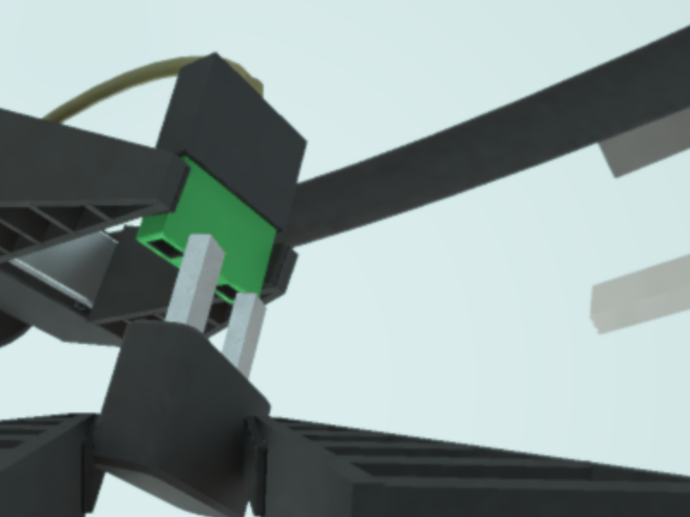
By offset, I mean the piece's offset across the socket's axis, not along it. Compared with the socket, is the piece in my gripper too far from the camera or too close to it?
It's too close to the camera.
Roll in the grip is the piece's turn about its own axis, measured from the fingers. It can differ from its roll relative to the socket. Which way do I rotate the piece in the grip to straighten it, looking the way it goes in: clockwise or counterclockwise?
clockwise
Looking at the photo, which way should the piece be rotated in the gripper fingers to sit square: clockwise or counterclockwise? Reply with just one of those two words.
clockwise
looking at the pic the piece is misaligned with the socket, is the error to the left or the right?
to the right
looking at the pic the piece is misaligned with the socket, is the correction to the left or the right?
to the left
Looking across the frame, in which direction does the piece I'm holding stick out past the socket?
To the right.
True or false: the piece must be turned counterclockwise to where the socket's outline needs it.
True
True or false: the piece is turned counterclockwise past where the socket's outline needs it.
False
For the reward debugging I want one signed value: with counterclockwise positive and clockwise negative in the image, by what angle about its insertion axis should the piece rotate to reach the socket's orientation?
19°
